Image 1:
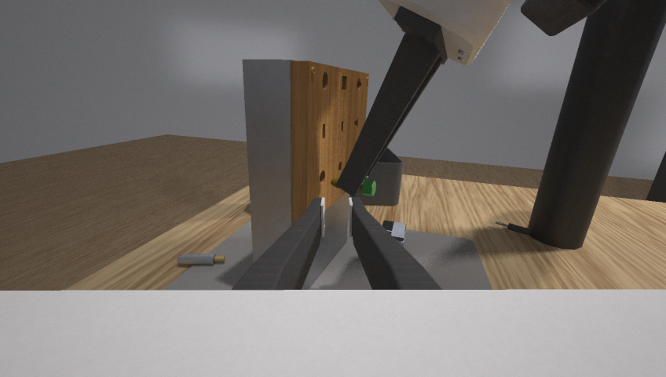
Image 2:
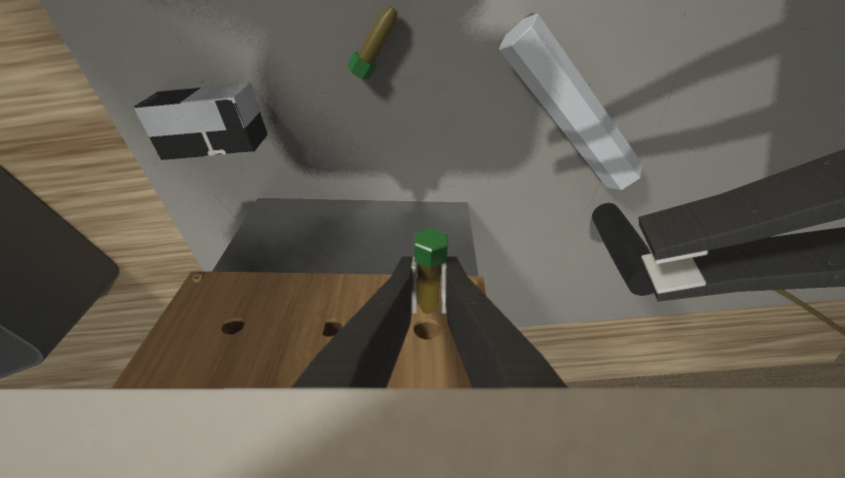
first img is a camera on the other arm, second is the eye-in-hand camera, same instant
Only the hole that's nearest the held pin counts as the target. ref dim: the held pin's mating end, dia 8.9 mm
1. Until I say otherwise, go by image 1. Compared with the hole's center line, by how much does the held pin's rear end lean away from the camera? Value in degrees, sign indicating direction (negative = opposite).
-1

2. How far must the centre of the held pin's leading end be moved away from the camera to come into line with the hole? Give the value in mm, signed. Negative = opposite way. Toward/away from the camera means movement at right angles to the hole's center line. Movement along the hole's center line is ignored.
-1.0

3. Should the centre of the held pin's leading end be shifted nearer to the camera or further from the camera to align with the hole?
Nearer

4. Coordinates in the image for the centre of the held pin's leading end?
[331, 181]

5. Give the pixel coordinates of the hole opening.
[322, 177]

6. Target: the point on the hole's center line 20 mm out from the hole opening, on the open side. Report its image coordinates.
[344, 180]

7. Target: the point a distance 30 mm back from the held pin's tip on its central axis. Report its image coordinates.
[366, 187]

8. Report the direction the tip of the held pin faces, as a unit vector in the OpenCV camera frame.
[-0.92, -0.15, 0.37]

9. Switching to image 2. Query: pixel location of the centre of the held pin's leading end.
[427, 309]

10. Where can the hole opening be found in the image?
[427, 328]

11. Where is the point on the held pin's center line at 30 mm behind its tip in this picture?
[430, 252]

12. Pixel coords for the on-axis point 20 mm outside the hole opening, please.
[428, 293]

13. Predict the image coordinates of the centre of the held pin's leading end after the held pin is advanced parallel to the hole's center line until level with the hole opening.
[426, 323]

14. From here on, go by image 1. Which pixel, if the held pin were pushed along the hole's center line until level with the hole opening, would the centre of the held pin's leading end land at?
[322, 180]
